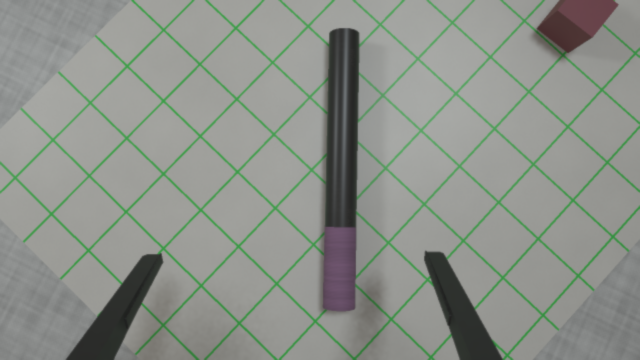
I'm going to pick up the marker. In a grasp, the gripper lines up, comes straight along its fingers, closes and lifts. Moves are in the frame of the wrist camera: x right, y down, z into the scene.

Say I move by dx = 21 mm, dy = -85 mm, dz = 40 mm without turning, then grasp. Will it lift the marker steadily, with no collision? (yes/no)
no

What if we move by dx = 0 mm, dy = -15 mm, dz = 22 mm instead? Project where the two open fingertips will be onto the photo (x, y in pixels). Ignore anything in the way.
(181, 211) and (412, 209)

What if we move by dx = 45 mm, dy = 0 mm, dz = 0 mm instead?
(284, 257) and (546, 255)

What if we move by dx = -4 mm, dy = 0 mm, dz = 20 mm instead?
(171, 249) and (403, 246)

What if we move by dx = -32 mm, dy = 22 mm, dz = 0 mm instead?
(77, 318) and (338, 315)

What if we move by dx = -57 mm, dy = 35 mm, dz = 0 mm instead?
(8, 351) and (270, 349)

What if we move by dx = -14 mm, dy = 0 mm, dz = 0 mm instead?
(125, 257) and (387, 255)

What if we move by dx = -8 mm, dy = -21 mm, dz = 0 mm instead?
(141, 200) and (402, 198)
